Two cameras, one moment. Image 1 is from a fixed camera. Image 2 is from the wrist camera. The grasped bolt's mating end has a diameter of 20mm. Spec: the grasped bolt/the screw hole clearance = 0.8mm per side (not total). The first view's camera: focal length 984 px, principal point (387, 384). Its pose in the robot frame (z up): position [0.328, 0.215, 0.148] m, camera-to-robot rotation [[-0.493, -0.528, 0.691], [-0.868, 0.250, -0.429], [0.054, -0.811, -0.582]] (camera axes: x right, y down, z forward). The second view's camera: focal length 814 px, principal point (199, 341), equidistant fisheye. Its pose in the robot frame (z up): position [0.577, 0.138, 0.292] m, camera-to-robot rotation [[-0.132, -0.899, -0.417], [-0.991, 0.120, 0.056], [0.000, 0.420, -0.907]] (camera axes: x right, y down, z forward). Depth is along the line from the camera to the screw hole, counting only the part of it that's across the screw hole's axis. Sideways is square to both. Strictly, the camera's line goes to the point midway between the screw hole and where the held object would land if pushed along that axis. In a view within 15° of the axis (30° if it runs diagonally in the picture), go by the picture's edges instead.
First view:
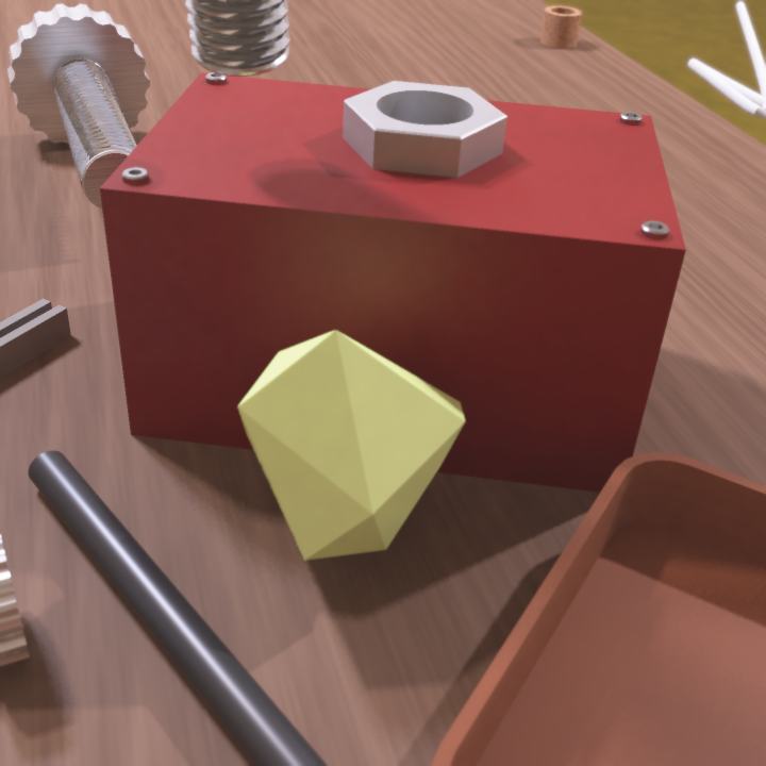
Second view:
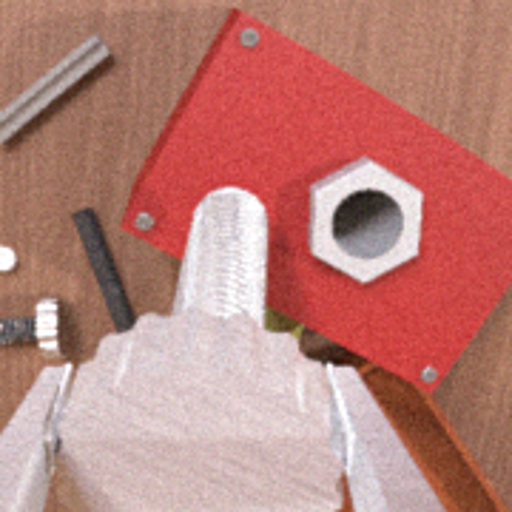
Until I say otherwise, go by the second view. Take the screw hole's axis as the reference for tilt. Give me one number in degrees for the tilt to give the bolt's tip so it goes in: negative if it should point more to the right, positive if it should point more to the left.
+8°

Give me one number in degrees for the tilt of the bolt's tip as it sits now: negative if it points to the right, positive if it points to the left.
-8°

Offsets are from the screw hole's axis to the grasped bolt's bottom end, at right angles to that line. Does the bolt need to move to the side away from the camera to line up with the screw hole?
Yes

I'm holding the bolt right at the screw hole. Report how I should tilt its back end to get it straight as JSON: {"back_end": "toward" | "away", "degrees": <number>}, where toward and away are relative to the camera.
{"back_end": "toward", "degrees": 5}

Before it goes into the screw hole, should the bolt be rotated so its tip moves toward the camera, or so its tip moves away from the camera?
It should be rotated so its tip moves away from the camera.
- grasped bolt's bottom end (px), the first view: (241, 54)
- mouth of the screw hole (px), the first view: (425, 107)
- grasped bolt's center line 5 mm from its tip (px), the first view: (239, 31)
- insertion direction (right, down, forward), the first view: [-0.05, 0.81, 0.58]
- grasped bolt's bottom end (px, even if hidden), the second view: (230, 220)
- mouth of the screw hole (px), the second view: (367, 224)
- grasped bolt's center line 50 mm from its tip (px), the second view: (218, 318)
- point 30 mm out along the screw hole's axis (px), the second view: (390, 258)
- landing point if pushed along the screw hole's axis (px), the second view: (229, 208)
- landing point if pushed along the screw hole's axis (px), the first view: (243, 115)

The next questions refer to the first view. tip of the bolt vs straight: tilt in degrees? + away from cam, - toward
+9°

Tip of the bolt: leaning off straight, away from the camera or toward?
Away
